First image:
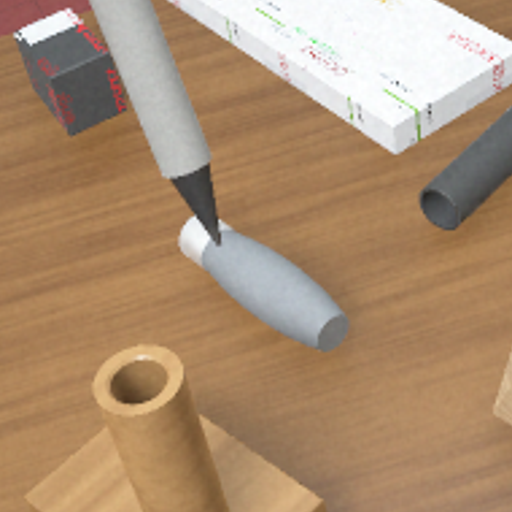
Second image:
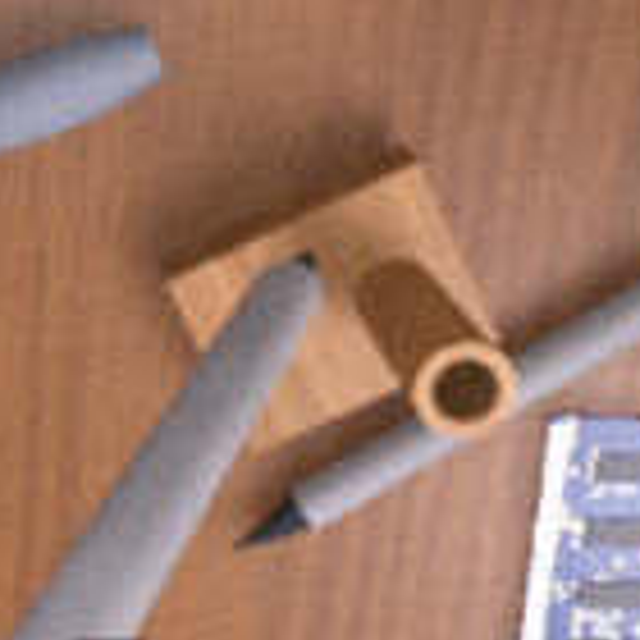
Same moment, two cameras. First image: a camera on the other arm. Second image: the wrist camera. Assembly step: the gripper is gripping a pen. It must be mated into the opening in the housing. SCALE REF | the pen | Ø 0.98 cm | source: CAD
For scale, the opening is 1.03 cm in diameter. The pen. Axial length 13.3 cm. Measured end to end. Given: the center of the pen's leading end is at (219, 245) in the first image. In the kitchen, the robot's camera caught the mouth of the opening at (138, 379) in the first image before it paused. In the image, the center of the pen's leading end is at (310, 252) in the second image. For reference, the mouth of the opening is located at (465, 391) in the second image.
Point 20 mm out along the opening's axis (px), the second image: (502, 440)
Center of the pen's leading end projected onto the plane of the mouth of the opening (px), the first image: (219, 246)
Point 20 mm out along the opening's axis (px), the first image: (108, 298)
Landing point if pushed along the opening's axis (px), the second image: (310, 252)

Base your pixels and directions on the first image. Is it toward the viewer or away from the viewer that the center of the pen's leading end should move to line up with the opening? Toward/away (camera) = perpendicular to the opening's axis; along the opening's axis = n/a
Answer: Toward

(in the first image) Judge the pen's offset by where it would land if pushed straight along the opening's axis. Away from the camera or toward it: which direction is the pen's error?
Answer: Away from the camera.
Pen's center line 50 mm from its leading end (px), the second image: (229, 383)

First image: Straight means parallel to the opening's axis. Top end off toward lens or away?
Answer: away
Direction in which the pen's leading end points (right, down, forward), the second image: [0.37, -0.32, 0.87]

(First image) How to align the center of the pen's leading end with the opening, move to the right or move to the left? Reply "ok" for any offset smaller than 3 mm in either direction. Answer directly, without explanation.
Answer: Left
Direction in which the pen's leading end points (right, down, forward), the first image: [0.34, 0.82, 0.45]
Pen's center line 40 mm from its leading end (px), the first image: (137, 44)

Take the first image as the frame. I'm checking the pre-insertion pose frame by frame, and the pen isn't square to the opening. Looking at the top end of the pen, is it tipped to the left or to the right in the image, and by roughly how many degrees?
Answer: To the left, about 5.8°

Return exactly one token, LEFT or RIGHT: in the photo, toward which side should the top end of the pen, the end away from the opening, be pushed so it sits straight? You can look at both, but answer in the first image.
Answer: RIGHT
